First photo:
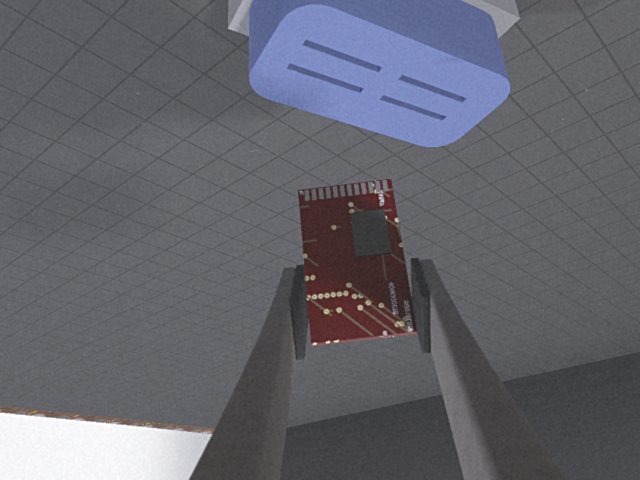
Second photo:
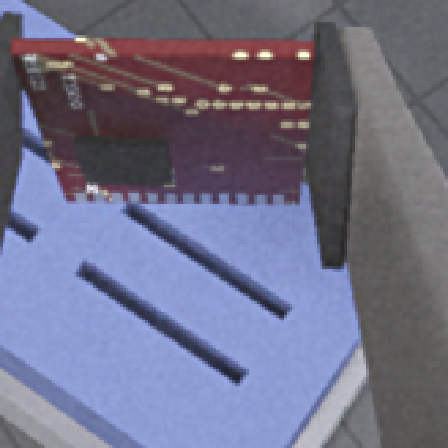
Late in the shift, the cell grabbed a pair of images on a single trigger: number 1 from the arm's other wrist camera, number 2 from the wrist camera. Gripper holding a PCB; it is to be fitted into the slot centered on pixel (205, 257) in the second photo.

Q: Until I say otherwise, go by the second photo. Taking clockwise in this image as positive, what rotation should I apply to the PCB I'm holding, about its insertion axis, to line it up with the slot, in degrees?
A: +33°
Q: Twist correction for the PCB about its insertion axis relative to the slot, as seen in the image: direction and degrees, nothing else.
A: clockwise 33°
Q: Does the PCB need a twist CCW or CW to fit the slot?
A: It needs a 33° twist CW.
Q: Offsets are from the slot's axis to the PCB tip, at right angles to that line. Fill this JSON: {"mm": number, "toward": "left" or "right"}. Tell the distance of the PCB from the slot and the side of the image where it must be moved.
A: {"mm": 2.9, "toward": "right"}
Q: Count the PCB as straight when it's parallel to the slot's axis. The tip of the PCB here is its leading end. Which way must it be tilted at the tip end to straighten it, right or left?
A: left
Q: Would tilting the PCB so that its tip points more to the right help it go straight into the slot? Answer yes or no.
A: no
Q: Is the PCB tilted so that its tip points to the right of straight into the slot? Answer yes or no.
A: yes
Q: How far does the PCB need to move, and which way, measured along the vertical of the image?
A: 4.2 mm toward the top
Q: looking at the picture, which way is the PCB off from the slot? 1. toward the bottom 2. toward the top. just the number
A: 1
